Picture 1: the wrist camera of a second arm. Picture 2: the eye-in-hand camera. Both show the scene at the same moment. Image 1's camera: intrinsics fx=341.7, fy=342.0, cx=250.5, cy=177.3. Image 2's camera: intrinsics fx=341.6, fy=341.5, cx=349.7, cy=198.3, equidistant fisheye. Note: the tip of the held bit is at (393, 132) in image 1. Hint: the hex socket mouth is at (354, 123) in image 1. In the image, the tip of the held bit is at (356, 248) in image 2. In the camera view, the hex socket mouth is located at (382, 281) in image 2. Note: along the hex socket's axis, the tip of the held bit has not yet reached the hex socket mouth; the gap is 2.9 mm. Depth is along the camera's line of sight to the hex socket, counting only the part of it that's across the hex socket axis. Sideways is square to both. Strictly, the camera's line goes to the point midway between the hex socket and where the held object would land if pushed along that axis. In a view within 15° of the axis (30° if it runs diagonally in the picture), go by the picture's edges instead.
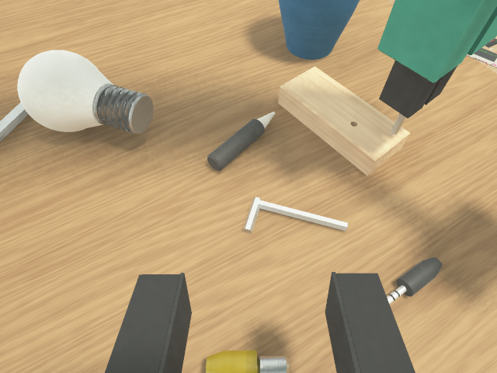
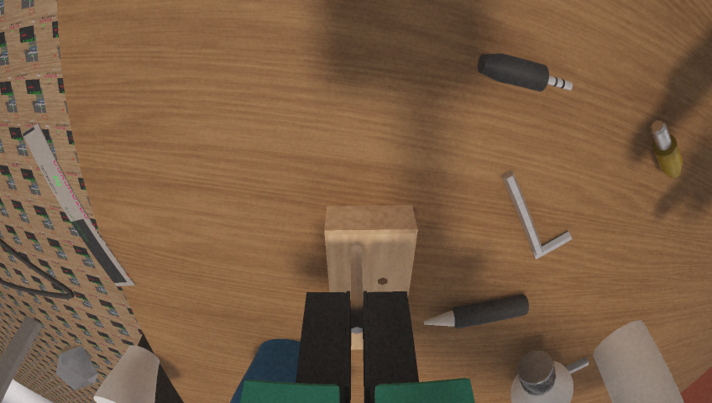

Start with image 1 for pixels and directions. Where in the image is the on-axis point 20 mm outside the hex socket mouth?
(362, 100)
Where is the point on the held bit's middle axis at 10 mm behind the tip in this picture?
(399, 121)
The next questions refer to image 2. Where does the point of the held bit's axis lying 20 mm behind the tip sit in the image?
(356, 289)
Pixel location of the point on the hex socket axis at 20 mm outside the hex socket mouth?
(385, 319)
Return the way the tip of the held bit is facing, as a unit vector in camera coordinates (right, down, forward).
[0.01, -0.56, 0.83]
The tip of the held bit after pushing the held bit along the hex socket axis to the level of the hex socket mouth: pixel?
(356, 243)
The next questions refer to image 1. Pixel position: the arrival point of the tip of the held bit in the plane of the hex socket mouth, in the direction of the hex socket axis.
(392, 135)
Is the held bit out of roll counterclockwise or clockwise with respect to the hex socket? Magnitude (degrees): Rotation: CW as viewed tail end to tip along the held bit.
Can't tell exactly from this view: probably between 6 degrees clockwise and 27 degrees counterclockwise. I'd look again from closer, or from another side.
